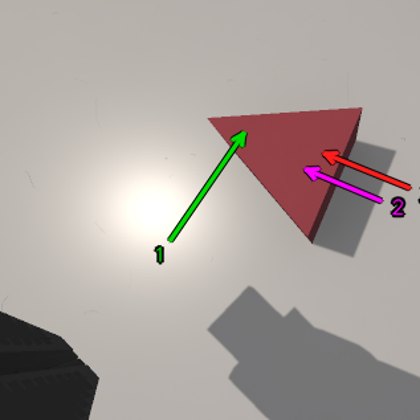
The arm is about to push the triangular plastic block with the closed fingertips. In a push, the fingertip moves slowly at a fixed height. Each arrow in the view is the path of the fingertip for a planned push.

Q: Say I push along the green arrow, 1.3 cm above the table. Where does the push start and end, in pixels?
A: From (170, 239) to (243, 133)

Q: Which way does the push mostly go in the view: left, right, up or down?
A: up

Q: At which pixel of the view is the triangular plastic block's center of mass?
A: (296, 166)

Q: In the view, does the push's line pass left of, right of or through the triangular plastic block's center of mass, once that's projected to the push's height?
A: Left of it

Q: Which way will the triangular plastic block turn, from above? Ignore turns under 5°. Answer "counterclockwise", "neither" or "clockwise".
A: clockwise
